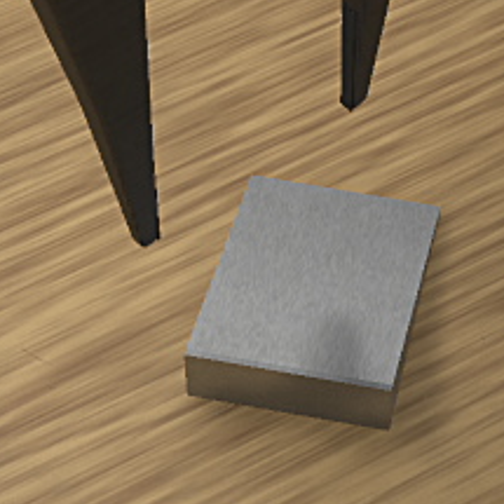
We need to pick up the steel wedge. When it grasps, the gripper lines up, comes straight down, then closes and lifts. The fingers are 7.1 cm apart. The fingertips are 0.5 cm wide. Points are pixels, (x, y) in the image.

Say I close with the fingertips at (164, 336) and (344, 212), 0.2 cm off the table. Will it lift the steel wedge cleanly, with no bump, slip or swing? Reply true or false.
false
